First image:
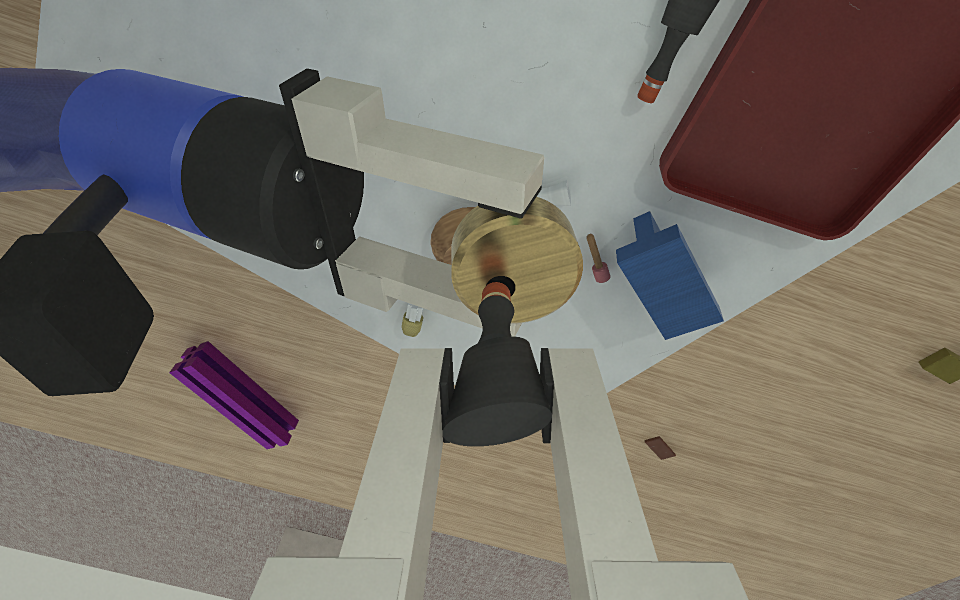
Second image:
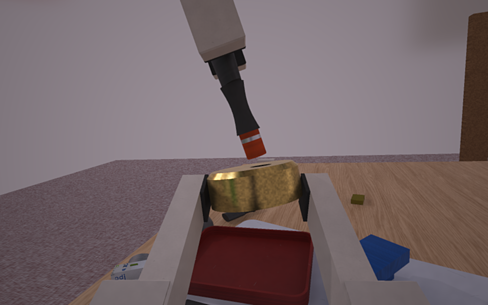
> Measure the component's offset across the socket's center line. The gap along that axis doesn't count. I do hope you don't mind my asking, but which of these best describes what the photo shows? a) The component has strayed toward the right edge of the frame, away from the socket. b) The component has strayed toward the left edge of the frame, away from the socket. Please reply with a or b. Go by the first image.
b
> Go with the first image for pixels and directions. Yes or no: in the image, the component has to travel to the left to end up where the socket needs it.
No
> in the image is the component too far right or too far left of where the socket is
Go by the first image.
too far left
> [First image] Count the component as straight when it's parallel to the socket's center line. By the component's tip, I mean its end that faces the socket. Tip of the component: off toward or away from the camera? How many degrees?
Away, 11°
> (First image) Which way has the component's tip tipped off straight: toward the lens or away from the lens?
Away from the lens, by 11°.
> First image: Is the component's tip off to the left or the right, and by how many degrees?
The right, 3°
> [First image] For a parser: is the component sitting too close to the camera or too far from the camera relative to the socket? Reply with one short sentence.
It is too close to the camera.
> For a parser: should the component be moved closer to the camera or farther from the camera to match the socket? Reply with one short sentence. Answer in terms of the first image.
It should be moved farther from the camera.
